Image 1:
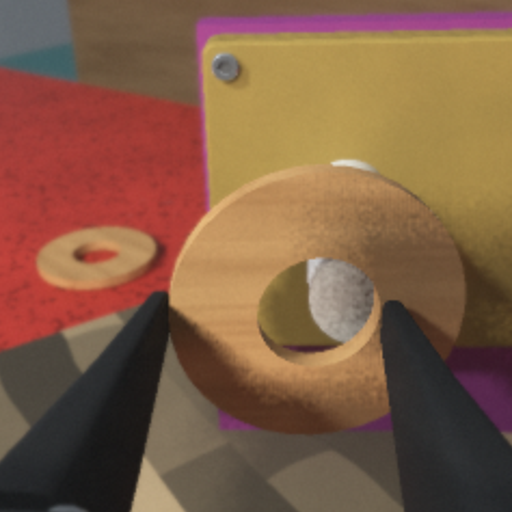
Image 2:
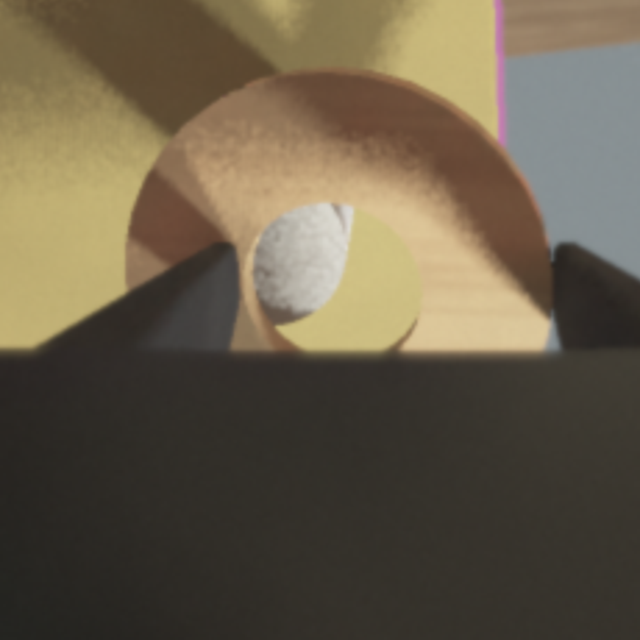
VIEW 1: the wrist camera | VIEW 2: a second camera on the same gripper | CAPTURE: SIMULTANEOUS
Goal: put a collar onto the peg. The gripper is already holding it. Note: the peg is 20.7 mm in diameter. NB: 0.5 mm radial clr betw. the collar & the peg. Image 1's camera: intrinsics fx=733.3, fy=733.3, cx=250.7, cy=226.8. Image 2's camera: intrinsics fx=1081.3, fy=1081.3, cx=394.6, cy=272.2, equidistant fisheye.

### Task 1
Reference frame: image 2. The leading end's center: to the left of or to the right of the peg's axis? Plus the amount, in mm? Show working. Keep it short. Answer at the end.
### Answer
Leading end at x=338, y=278, peg at x=264, y=250
Gap along the axis ≈ 4.9 mm
Pushed straight on, it lands at x=340, y=265
Its miss has a component of 76.8 px right
Scale that way ≈ 7.91 px/mm
Offset = 76.8 / 7.91 = 9.7 mm
So: 9.7 mm right

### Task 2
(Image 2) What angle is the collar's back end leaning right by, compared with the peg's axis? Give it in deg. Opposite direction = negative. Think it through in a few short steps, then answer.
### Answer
Leading end at x=338, y=278
10 mm back along its center line: x=322, y=308
If it were straight, that would be at x=333, y=305
The difference has a component of 9.9 px left
At about 8.8 px/mm, that's 9.9 / 8.8 = 1.1 mm
Its back end leans asin(1.1 / 10) = 6° that way, so its leading end points right
So: -6

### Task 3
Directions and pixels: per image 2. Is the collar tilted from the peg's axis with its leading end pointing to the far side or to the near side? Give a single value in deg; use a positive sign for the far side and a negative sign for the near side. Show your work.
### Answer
If it were straight, the collar would be seen about 19° from end-on
It's seen about 23° from end-on
Its back end leans 23 - 19 = 4° to the far side, so its leading end points to the near side
So: -4
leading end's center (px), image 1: x=314, y=301
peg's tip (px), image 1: x=364, y=299
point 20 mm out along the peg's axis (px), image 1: x=375, y=363
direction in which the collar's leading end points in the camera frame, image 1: [-0.08, -0.39, 0.92]
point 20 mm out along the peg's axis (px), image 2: x=243, y=304
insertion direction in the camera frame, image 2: [0.00, -0.31, 0.95]
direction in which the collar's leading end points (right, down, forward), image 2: [0.13, -0.34, 0.93]
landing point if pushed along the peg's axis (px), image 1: x=314, y=288

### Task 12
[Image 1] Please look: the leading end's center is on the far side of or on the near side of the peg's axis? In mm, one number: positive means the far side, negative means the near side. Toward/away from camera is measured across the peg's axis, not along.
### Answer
-3.6

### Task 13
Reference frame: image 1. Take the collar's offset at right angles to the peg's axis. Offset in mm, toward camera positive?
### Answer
3.6 mm
